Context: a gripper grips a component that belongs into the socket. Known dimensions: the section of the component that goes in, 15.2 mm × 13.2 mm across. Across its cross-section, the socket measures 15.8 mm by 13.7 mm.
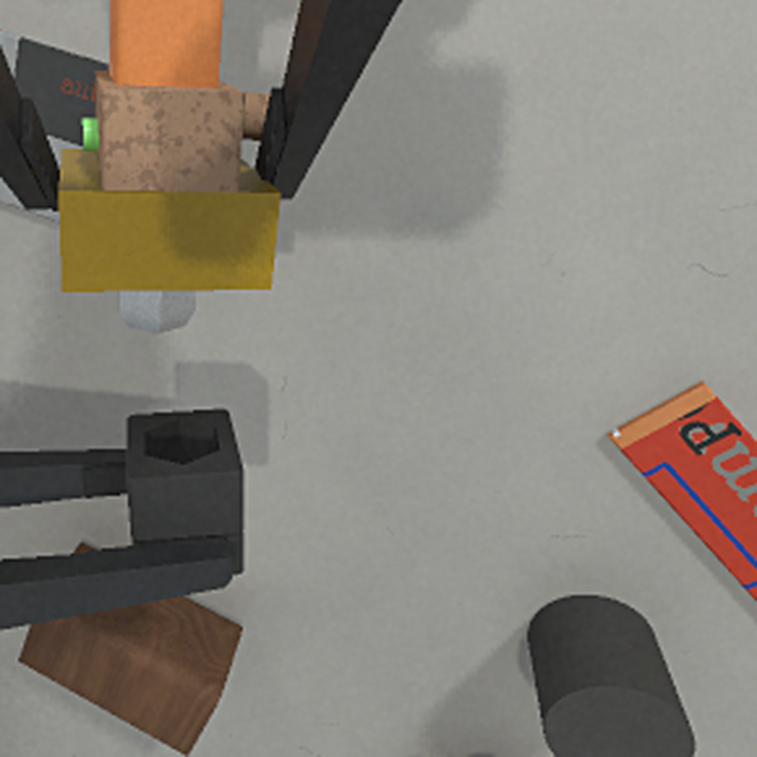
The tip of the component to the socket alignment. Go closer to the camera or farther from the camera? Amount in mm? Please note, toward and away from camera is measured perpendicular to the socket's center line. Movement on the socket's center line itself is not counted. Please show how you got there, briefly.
Leading end at (155, 320), socket at (181, 440)
Gap along the axis ≈ 22.1 mm
Pushed straight in, it lands at (161, 425)
Its miss has a component of 16.4 px farther from the camera
Scale that way ≈ 2.79 px/mm
Offset = 16.4 / 2.79 = 5.9 mm
=> 5.9 mm closer

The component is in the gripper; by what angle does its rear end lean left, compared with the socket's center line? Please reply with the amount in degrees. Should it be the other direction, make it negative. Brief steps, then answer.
Leading end at (155, 320)
50 mm back along its center line: (163, 17)
If it were straight, that would be at (137, 17)
The difference has a component of 26.1 px right
At about 6.58 px/mm, that's 26.1 / 6.58 = 4.0 mm
Its rear end leans asin(4.0 / 50) = 5° that way, so its leading end points left
=> -5
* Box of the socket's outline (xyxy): [144, 420, 219, 463]
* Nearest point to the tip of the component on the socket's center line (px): (176, 332)
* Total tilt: 5°
